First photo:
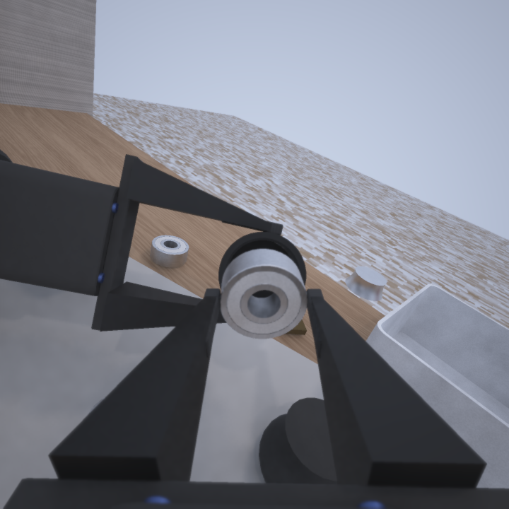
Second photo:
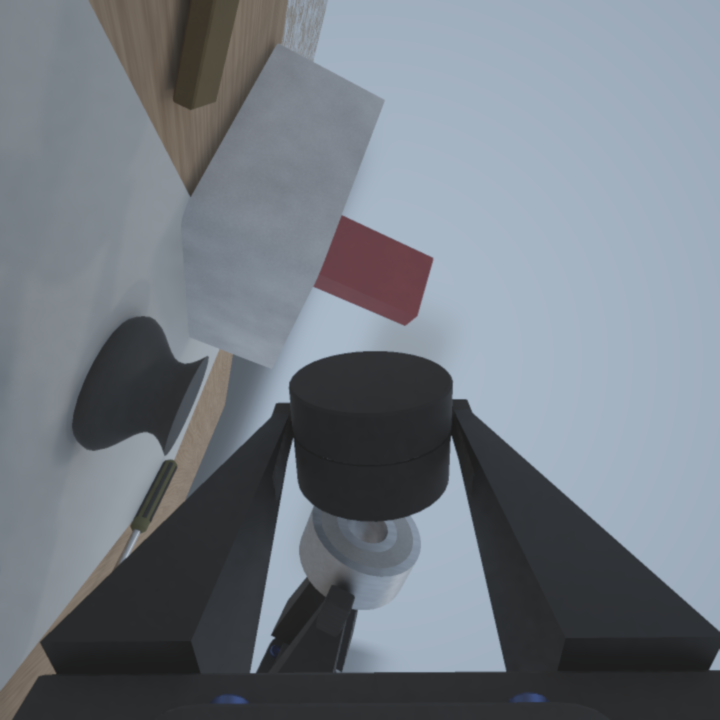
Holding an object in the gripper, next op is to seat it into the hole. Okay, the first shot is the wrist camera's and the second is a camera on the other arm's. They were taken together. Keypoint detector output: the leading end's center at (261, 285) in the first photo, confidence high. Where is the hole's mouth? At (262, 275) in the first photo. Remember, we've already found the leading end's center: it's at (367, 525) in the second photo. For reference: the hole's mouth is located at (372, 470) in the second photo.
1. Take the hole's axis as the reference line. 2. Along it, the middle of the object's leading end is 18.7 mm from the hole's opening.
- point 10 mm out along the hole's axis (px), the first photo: (263, 278)
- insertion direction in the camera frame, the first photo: [-0.03, -0.06, 1.00]
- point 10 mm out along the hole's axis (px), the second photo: (373, 499)
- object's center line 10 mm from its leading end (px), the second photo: (356, 547)
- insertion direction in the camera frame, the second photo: [-0.03, -0.94, -0.35]
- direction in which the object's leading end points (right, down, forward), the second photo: [0.32, -0.85, -0.41]
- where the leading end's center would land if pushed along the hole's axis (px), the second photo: (365, 472)
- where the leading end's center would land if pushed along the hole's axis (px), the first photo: (259, 279)
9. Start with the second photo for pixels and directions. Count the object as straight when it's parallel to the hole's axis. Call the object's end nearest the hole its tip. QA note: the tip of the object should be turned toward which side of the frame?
Left
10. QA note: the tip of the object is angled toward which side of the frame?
Right
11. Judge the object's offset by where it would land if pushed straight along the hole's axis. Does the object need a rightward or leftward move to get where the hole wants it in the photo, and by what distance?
Rightward, 2 mm
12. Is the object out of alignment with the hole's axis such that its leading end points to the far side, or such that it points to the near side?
near side
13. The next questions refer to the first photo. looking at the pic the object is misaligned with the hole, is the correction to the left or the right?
to the right
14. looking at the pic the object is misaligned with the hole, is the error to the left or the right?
to the left
